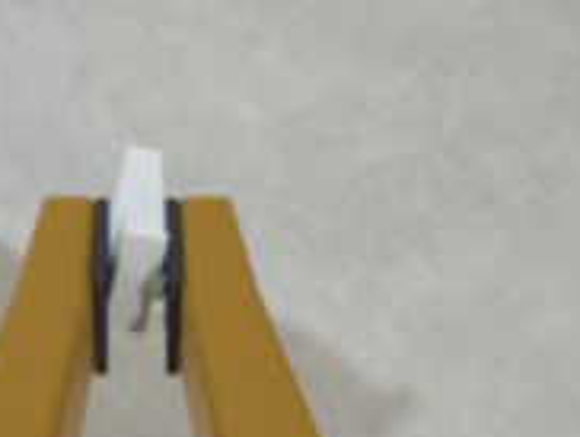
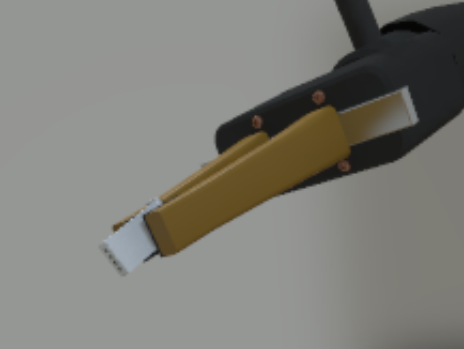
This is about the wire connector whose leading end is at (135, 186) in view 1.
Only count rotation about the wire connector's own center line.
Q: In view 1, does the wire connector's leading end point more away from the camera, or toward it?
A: away
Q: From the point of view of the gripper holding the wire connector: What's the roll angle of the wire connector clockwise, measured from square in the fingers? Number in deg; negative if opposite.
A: +12
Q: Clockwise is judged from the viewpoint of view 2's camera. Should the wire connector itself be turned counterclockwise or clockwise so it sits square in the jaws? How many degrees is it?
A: 12° clockwise
